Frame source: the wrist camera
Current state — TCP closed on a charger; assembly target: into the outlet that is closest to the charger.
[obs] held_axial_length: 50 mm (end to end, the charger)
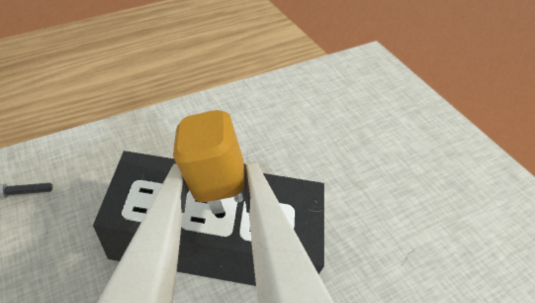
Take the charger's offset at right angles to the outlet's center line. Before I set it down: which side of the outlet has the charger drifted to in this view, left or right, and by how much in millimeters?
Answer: Right, 9.6 millimeters
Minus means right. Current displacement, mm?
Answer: -9.6 mm
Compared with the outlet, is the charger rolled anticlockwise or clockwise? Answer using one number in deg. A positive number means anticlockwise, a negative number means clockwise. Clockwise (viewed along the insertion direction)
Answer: 10
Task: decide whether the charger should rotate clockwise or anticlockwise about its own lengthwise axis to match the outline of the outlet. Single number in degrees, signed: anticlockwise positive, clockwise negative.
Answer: -10
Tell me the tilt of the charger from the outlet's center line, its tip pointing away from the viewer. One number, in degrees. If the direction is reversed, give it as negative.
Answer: -6
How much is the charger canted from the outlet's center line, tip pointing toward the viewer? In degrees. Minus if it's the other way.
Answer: 6
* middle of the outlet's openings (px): (209, 211)
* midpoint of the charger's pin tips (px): (228, 201)
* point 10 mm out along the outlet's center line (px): (209, 201)
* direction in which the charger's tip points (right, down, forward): [0.26, 0.68, 0.69]
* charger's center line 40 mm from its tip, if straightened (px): (234, 153)
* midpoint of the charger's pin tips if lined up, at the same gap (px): (209, 200)
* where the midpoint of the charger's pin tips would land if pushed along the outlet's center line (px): (226, 212)
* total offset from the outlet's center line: 0.0096 m
